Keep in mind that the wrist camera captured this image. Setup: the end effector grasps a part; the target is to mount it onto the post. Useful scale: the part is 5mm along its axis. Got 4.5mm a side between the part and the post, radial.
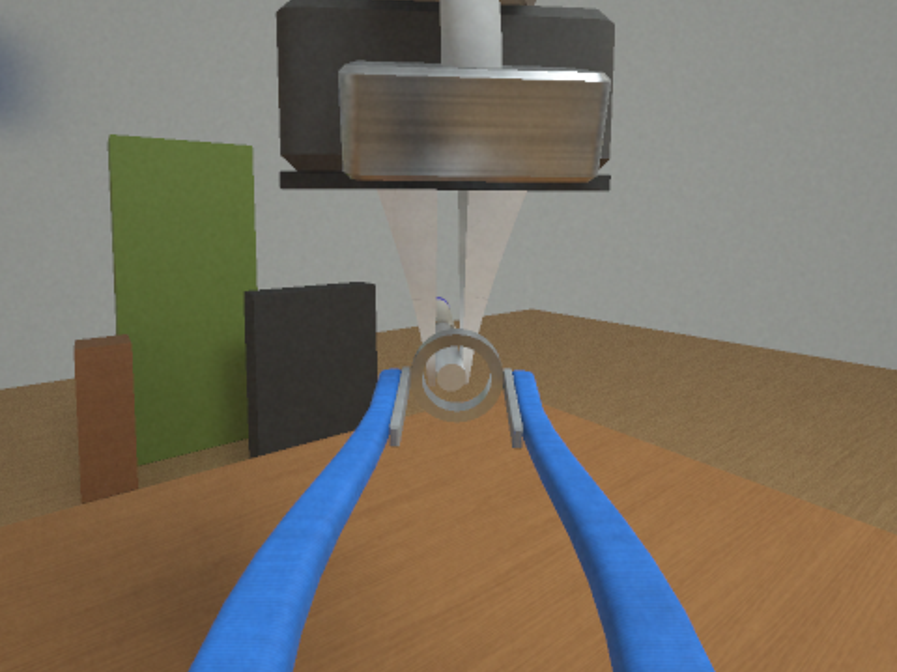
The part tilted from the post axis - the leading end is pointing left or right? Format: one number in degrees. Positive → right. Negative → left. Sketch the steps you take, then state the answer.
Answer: Leading end at [456, 371]
10 mm back along its center line: [456, 386]
If it were straight, that would be at [460, 386]
The difference has a component of 3.9 px left
At about 3.82 px/mm, that's 3.9 / 3.82 = 1.0 mm
Its back end leans asin(1.0 / 10) = 6° that way, so its leading end points right
Answer: +6
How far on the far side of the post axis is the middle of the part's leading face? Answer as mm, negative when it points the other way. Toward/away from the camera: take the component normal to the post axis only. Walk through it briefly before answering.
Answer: Leading end at [456, 371], post at [451, 377]
Gap along the axis ≈ 25.1 mm
Pushed straight on, it lands at [449, 341]
Its miss has a component of 35.5 px to the near side
Scale that way ≈ 2.85 px/mm
Offset = 35.5 / 2.85 = 12.5 mm
Answer: -12.5
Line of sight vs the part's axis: 23°
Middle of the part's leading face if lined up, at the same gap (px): [459, 413]
